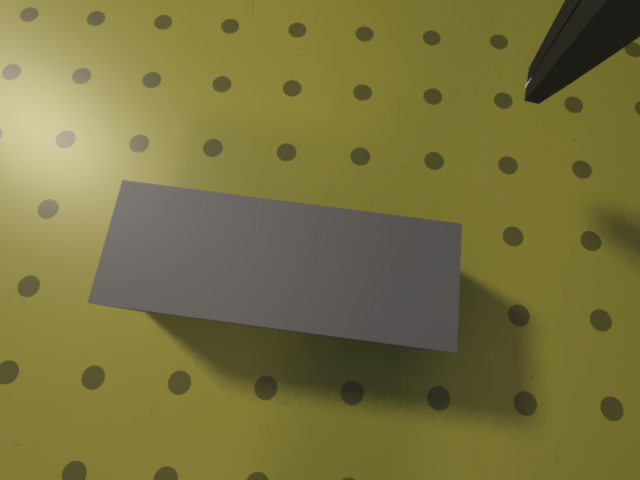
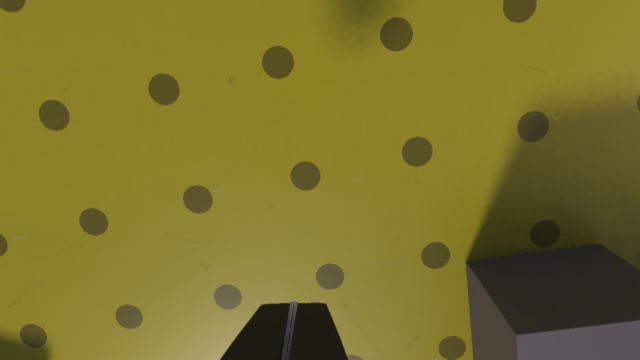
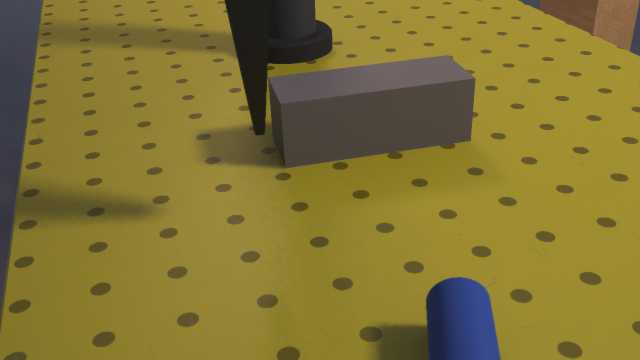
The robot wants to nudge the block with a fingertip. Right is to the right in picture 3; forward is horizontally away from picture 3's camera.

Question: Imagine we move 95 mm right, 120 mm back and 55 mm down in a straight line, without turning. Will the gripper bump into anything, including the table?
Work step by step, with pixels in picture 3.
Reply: Path of the gripper's tip: (259, 130) to (450, 339)
Height above the table: 60 mm to 5 mm
After 139 mm, a finger hits the rod at (427, 306).
Answer: Yes.
